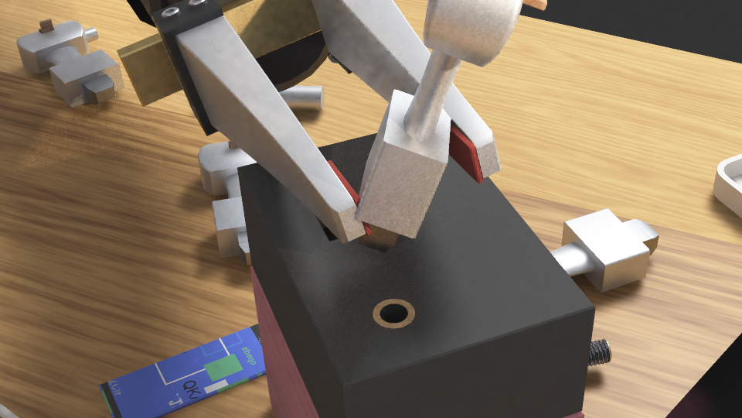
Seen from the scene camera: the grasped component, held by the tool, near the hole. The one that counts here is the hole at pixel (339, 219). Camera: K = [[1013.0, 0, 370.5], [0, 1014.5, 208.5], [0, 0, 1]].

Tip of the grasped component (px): (373, 238)
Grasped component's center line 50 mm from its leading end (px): (455, 34)
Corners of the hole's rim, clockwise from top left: (311, 208), (348, 198), (368, 230), (329, 241)
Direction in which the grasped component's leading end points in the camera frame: [-0.32, 0.81, 0.48]
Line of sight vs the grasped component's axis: 60°
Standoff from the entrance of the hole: 11.6 mm
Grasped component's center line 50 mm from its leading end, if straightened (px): (363, 35)
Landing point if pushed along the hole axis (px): (375, 277)

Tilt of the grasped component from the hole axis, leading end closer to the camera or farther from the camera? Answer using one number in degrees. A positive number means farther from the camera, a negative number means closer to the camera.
-6

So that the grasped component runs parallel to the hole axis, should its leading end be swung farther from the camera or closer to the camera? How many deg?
Farther, 6°

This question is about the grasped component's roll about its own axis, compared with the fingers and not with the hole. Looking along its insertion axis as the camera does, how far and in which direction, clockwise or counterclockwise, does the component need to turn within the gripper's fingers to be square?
It needs to turn 31° counterclockwise in the fingers.

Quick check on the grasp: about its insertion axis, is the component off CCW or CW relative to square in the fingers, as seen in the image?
CW

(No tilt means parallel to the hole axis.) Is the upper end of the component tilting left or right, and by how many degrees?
Right, 21 degrees

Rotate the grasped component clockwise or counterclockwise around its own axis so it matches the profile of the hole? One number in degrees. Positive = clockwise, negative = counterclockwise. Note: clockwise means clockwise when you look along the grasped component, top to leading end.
-28

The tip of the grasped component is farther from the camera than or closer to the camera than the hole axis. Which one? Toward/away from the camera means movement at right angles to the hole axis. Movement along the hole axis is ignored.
Closer

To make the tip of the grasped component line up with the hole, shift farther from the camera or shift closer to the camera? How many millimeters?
Farther, 22.0 mm

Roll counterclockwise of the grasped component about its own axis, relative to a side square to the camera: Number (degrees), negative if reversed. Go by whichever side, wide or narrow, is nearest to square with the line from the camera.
6
